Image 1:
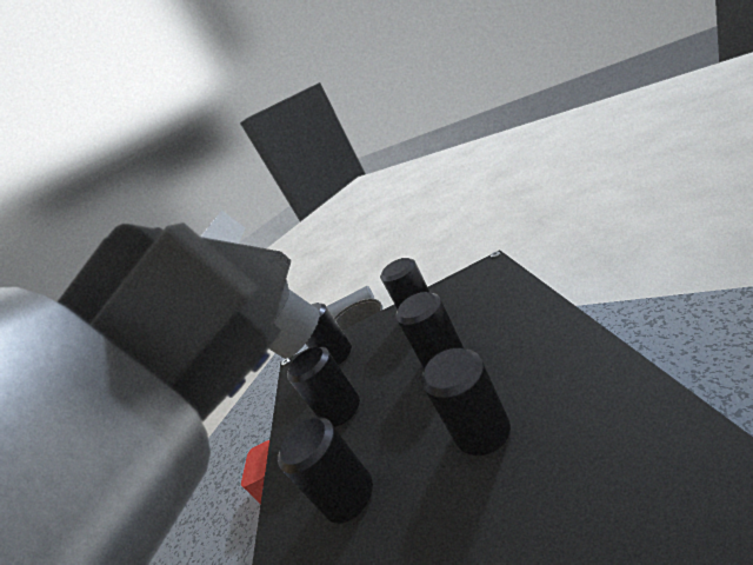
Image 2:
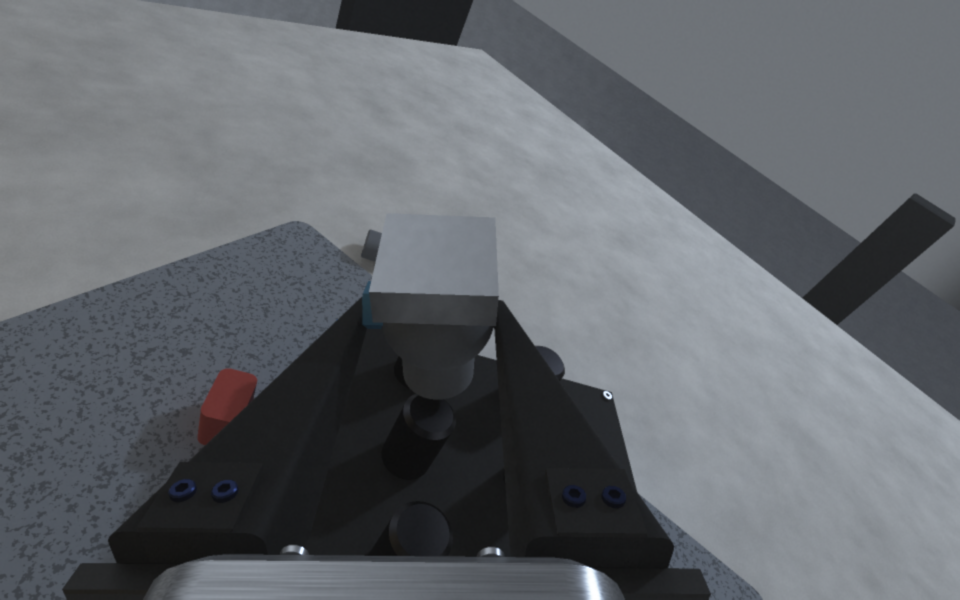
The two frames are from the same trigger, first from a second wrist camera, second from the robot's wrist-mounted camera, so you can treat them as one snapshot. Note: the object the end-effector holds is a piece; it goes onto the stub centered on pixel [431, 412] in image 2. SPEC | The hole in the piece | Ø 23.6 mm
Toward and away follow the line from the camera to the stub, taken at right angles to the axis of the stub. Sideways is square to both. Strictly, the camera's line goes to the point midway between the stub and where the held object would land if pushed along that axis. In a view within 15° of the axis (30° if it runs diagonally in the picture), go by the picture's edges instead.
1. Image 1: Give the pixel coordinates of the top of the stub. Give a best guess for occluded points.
(305, 361)
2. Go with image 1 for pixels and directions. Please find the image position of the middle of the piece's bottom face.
(300, 333)
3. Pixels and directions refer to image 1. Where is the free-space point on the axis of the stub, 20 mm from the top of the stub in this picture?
(282, 329)
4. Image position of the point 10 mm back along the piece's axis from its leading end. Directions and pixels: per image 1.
(284, 322)
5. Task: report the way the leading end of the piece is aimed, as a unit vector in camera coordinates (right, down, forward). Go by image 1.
[0.71, 0.57, 0.41]
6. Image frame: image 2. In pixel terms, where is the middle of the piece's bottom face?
(438, 371)
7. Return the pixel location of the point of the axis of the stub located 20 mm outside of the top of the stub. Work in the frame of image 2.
(449, 382)
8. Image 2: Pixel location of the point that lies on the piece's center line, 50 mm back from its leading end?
(438, 282)
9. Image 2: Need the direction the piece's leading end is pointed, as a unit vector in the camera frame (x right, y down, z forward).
[-0.05, 0.73, 0.68]
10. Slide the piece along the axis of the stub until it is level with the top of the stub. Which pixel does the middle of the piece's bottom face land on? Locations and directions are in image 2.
(434, 379)
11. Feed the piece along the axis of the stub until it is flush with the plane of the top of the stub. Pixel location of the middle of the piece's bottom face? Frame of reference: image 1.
(306, 341)
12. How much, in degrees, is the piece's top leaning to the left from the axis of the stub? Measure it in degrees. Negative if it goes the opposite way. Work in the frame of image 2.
18
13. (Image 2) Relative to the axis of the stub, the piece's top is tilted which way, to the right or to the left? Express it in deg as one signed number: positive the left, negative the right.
18
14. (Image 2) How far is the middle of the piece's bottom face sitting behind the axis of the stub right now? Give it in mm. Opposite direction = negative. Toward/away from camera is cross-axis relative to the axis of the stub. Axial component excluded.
16.2
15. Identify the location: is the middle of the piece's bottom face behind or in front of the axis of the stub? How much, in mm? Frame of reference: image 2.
Behind, 16.2 mm
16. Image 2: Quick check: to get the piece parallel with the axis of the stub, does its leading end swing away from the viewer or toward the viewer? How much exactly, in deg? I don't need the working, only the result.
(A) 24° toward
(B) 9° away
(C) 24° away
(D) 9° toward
D
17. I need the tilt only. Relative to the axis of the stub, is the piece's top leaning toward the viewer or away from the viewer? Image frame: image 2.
Toward
